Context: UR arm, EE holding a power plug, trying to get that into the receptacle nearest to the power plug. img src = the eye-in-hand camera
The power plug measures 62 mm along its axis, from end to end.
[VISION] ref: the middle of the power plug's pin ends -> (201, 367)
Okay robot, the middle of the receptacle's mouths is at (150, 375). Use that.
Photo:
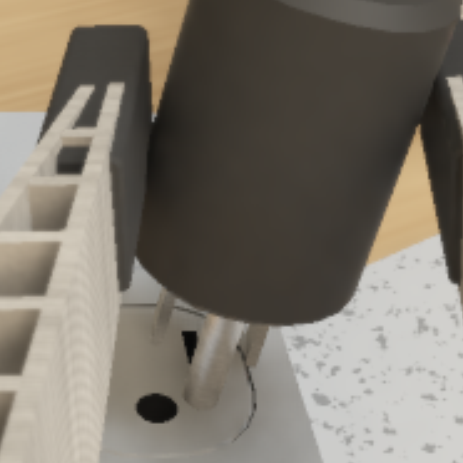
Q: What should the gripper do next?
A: Tilt the power plug's tail end 7° to the left, pivoting on its tip. Turn it 13° anticlockwise, as seen from its tail end. Shift the power plug 6.4 mm to the left and 1.6 mm nearer to the camera. Then guide it straight in.
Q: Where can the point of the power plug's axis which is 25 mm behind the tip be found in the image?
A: (252, 212)
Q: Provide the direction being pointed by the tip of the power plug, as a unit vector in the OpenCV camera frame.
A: [-0.27, 0.87, 0.41]
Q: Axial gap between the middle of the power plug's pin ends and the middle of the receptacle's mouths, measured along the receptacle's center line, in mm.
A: 1.1 mm
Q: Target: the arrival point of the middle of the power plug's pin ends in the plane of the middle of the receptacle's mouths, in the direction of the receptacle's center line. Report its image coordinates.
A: (200, 374)
